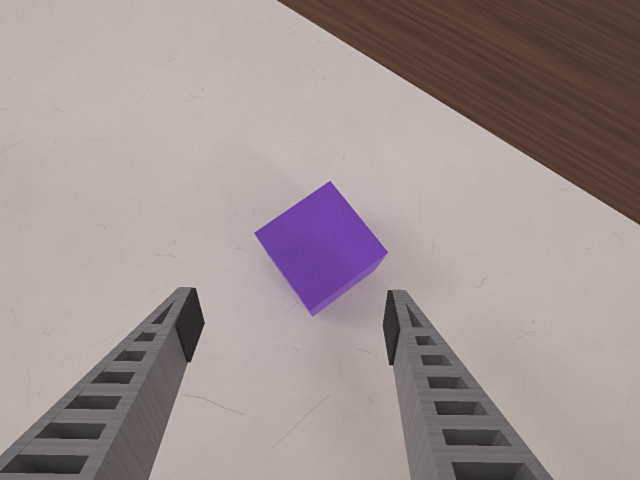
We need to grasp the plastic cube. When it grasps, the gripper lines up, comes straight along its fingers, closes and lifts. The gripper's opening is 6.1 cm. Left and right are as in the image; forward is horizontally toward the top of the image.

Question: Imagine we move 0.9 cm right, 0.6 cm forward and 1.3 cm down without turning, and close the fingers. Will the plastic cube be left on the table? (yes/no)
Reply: yes

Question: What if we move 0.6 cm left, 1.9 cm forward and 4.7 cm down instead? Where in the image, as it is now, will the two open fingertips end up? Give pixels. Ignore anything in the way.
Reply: (224, 274) and (353, 275)

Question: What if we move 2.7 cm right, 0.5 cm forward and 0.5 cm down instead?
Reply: (285, 292) and (459, 294)

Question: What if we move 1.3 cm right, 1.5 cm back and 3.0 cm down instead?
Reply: (254, 351) and (406, 353)

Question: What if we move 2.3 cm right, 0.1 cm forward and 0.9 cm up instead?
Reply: (264, 300) and (462, 303)

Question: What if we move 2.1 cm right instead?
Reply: (262, 304) and (446, 306)

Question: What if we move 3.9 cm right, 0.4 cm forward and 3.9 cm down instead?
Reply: (318, 304) and (457, 306)

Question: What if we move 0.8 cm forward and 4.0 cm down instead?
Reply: (231, 295) and (369, 297)
